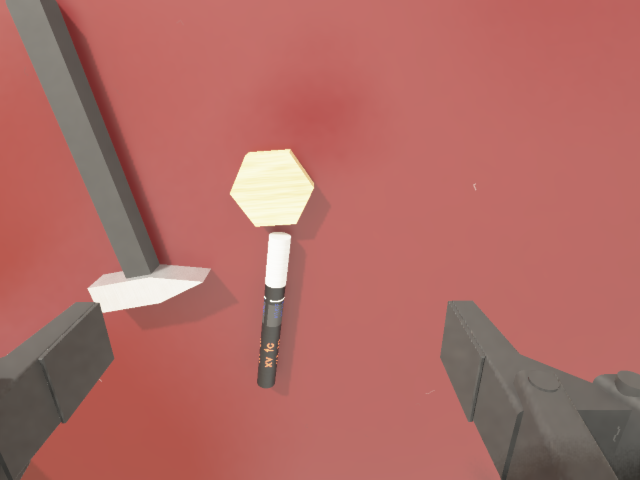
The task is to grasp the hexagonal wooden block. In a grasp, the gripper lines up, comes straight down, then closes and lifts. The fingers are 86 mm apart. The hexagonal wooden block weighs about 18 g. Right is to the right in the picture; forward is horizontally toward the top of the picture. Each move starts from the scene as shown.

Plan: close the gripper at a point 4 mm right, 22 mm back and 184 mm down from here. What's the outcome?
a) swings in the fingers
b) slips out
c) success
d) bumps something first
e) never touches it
d

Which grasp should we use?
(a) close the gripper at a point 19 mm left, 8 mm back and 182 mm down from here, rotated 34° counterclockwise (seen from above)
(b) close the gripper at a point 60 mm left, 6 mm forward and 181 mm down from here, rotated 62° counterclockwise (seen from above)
(a)

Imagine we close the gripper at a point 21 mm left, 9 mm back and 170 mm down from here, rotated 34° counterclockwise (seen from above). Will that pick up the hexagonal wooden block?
No.

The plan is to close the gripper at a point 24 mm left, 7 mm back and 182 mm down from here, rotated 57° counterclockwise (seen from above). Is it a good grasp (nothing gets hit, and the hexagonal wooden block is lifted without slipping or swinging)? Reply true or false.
true

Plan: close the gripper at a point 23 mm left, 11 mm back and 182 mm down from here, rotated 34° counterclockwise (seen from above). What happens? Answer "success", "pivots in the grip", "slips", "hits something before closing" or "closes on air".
success

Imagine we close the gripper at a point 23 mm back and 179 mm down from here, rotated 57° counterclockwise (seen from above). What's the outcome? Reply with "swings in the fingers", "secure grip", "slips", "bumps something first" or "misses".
bumps something first

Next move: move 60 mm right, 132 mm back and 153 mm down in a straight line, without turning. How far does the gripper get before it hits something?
All the way
